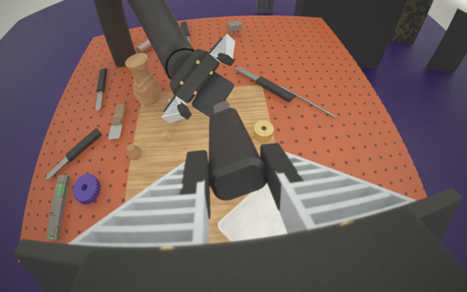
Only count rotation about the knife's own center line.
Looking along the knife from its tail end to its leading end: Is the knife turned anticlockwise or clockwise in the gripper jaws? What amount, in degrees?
anticlockwise, 16°

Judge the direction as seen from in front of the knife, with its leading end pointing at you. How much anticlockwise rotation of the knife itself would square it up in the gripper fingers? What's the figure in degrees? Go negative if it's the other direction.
16
